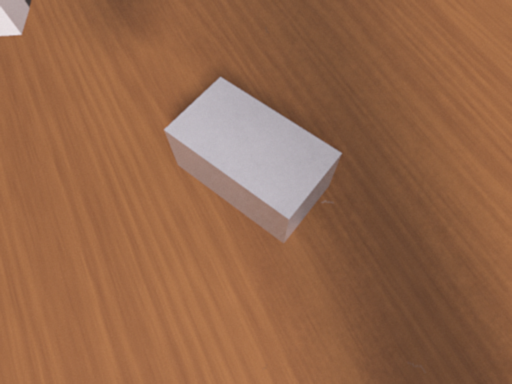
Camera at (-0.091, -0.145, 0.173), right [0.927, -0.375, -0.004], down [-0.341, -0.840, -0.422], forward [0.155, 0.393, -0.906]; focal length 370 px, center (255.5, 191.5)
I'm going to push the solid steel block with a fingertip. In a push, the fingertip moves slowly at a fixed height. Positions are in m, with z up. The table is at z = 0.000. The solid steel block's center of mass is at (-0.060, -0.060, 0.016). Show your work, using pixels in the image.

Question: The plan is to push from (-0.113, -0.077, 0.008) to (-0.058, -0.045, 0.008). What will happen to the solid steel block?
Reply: Center of mass: (251, 159)
Path: (159, 235) to (244, 143)
Looking along the push, its line passes 0.012 m left of the center of mass.
Pushing on the left turns it clockwise.
Answer: It slides, and turns clockwise by about 50° (seen from above).
